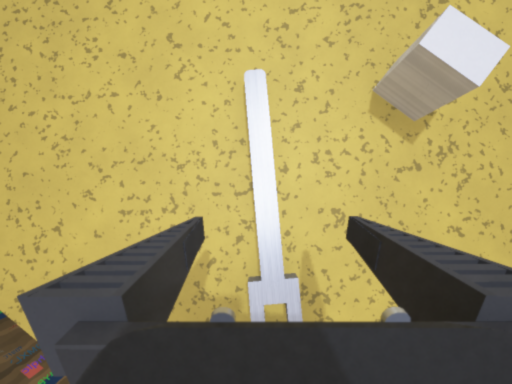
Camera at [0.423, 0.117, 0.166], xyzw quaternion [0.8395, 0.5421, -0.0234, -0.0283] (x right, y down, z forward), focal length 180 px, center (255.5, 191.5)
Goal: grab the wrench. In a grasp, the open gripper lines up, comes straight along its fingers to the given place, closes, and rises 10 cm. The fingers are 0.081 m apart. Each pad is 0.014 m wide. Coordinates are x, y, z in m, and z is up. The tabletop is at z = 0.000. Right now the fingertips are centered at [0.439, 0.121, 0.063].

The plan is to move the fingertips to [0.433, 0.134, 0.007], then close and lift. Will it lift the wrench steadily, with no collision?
Yes

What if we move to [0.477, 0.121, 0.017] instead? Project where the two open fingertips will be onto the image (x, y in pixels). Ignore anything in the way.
[239, 264] and [339, 264]

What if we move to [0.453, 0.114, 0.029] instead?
[215, 243] and [323, 242]

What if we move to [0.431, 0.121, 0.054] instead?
[202, 213] and [333, 212]

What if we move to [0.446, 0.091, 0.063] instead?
[160, 260] and [304, 260]

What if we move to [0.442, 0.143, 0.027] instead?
[245, 213] and [351, 213]

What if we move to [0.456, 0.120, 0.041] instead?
[222, 247] and [341, 246]

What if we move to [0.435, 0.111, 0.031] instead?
[202, 223] and [310, 222]

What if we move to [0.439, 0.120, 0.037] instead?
[213, 224] and [326, 223]
